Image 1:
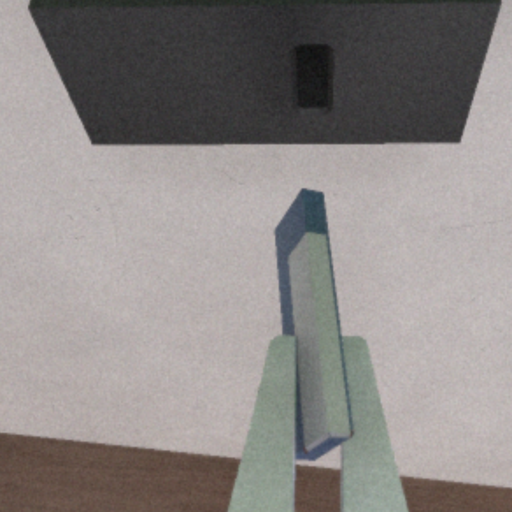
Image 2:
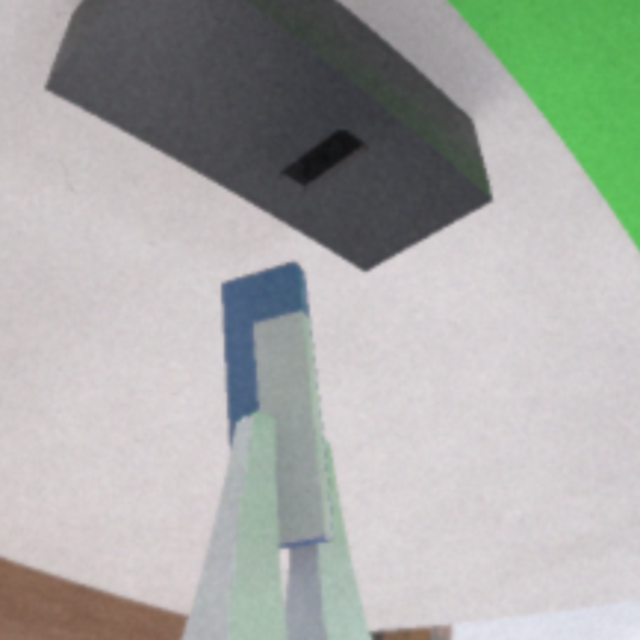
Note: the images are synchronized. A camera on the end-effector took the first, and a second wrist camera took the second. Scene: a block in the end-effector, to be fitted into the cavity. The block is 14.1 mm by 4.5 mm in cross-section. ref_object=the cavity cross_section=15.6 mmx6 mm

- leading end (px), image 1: (297, 209)
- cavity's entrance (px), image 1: (312, 81)
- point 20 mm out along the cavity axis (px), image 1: (311, 166)
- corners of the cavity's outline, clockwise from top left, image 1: (295, 48), (328, 48), (327, 111), (297, 111)
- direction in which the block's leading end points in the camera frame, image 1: [-0.08, -0.88, 0.47]
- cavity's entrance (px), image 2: (322, 162)
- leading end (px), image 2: (262, 275)
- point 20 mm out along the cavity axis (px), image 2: (326, 248)
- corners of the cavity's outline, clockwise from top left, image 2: (281, 176), (342, 131), (365, 148), (304, 190)
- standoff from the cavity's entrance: 20 mm
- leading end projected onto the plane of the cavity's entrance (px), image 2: (264, 189)
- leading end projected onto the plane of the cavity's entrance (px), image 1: (299, 128)

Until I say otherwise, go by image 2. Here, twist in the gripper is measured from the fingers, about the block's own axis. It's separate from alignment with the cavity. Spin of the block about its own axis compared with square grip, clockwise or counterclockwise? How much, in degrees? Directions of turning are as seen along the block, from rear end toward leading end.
24.8 degrees clockwise

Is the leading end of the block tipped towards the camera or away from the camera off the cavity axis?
towards

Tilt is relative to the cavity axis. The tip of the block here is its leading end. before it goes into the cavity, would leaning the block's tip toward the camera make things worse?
yes

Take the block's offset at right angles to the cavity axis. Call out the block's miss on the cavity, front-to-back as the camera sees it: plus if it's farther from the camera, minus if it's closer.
+7 mm

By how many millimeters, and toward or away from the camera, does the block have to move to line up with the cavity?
7 mm toward the camera.

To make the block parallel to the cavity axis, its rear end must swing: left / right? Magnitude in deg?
4.8 degrees left

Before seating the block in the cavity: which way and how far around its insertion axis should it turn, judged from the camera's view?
counterclockwise 24.8°
